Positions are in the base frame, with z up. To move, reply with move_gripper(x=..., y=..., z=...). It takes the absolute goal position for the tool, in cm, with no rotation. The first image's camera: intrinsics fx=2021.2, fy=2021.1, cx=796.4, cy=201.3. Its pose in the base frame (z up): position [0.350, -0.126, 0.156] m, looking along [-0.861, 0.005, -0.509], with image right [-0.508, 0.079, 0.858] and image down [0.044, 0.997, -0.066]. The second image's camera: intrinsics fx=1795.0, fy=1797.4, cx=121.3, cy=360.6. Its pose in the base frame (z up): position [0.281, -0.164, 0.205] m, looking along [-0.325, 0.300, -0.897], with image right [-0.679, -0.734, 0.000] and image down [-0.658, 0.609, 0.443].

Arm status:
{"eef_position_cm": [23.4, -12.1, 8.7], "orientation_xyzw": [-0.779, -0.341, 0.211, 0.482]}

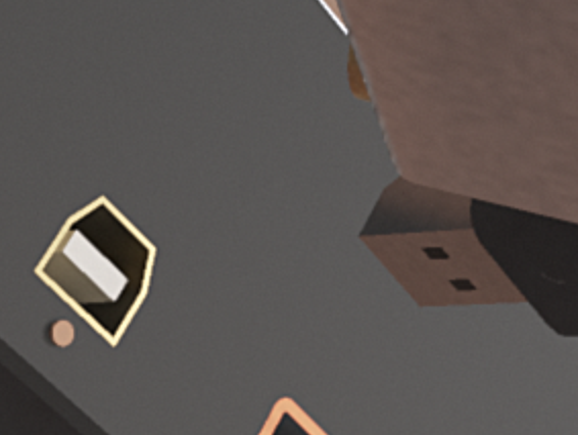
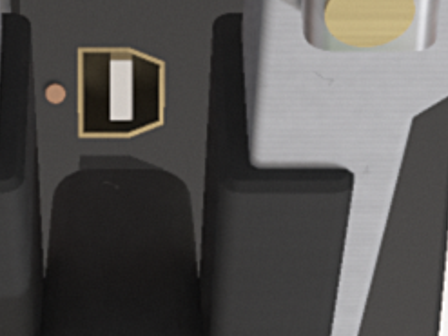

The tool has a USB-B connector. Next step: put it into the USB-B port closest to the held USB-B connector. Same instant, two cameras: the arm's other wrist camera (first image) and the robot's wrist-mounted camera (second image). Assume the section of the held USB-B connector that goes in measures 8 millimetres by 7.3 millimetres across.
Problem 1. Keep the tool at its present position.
move_gripper(x=23.4, y=-12.1, z=8.7)
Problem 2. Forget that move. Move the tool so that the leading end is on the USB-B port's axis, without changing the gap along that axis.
move_gripper(x=23.3, y=-12.0, z=8.7)
